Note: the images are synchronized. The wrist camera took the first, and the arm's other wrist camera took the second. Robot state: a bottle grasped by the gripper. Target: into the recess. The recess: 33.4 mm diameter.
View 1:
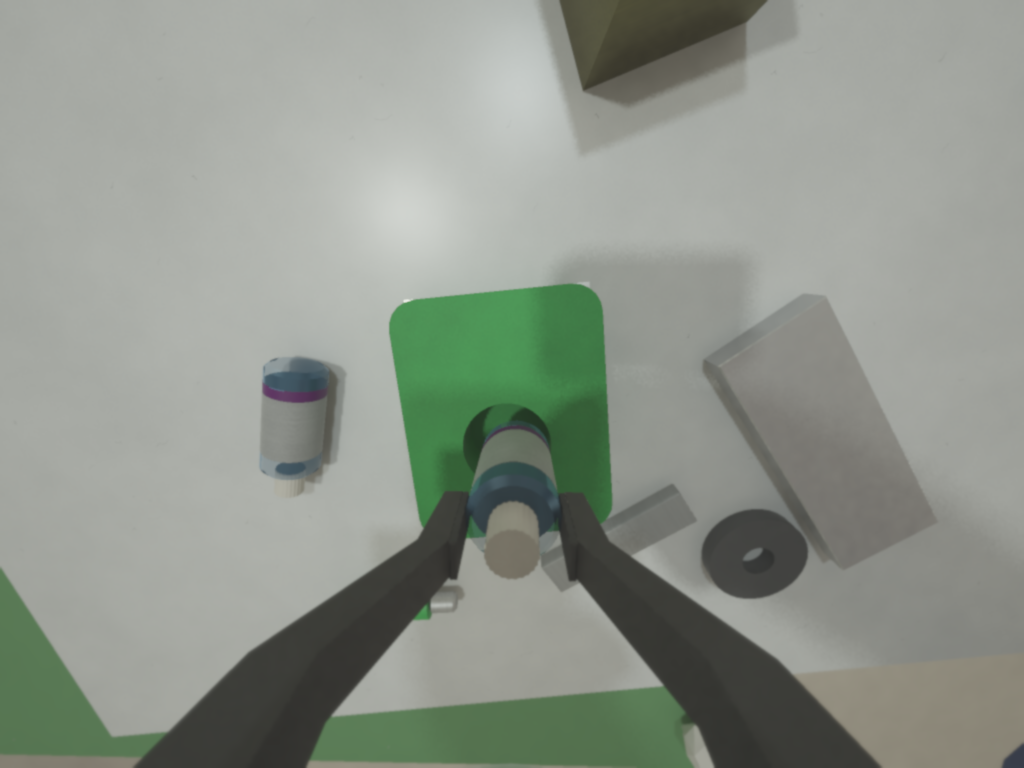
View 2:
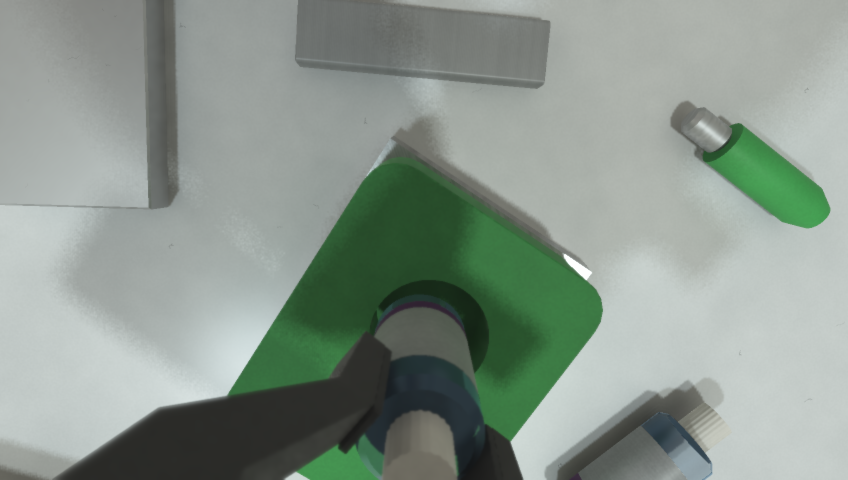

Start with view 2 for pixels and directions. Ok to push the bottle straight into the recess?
Yes. It's lined up and straight, so slide it straight in.
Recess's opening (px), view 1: (507, 446)
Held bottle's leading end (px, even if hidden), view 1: (516, 450)
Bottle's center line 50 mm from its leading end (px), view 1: (513, 526)
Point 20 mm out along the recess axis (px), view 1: (505, 468)
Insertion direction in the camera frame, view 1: [0.01, -0.20, 0.98]
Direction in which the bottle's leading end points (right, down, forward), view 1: [0.02, -0.20, 0.98]
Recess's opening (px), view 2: (429, 337)
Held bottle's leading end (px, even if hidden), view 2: (420, 334)
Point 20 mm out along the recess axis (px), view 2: (429, 369)
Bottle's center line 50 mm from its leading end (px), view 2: (419, 443)
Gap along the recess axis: 3.6 mm
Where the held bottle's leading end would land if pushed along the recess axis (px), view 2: (420, 329)
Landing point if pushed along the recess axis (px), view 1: (516, 447)
